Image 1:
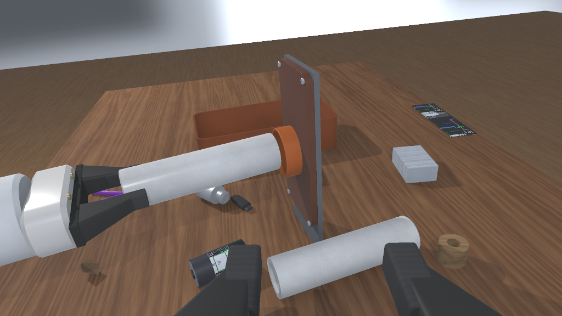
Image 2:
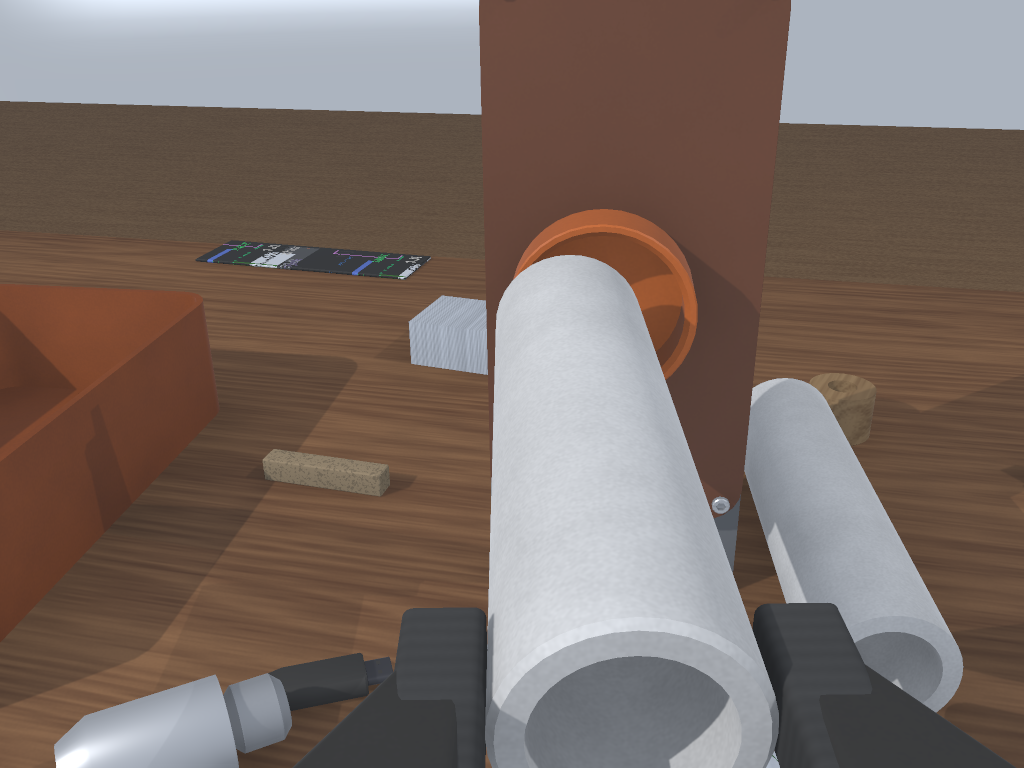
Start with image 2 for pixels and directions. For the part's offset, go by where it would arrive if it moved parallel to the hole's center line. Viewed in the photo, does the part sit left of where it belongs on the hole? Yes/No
Yes
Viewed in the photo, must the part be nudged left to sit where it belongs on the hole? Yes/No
No
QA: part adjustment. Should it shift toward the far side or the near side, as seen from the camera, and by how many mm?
Near side, 1.3 mm
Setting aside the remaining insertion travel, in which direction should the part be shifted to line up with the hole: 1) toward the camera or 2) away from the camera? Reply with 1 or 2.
1
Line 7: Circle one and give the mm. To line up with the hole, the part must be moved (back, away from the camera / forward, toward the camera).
Forward, toward the camera, 1.3 mm
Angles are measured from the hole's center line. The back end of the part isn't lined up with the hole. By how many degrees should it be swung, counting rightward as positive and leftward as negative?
-6°
